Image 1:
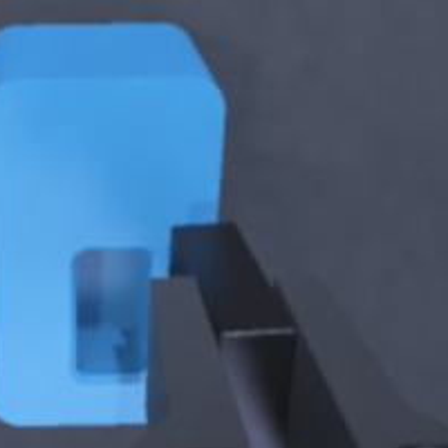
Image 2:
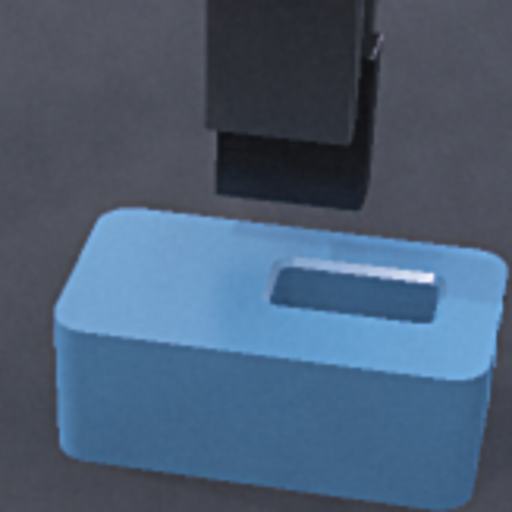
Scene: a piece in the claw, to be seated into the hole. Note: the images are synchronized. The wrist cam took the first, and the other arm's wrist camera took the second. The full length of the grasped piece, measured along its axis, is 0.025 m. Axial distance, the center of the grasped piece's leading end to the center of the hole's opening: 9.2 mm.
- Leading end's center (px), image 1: (199, 287)
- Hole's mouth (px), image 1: (113, 318)
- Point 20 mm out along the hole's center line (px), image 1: (129, 406)
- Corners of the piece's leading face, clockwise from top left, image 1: (170, 224), (236, 220), (226, 347), (163, 351)
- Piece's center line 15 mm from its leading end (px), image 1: (228, 354)
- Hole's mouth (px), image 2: (355, 289)
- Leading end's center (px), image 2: (292, 190)
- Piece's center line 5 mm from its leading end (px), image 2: (294, 161)
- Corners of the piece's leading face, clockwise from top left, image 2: (226, 168), (370, 185), (360, 213), (213, 196)
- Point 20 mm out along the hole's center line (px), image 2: (365, 174)
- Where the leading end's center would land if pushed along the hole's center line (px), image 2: (289, 241)
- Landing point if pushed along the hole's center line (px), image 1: (187, 253)
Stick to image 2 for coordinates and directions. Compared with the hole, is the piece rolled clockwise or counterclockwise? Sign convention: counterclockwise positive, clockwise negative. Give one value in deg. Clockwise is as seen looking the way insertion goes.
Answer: 0
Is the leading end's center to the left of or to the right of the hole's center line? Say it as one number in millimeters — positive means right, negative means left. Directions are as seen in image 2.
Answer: -11.1
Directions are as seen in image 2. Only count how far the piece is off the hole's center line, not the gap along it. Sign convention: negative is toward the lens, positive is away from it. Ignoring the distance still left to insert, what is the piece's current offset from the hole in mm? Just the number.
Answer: 13.5
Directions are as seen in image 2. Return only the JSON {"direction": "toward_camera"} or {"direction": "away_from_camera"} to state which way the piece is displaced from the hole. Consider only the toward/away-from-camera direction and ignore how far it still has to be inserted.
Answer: {"direction": "away_from_camera"}
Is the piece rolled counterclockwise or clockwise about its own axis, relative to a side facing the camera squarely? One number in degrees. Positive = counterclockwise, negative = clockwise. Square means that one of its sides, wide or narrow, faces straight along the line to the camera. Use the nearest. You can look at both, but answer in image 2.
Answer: -8
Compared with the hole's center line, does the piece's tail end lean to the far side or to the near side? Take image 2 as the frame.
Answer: Far side
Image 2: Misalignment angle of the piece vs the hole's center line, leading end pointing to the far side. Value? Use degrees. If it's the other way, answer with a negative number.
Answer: -4
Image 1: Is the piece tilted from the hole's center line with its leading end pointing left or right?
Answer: Left
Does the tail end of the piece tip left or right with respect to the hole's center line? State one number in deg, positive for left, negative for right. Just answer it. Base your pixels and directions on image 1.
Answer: -3
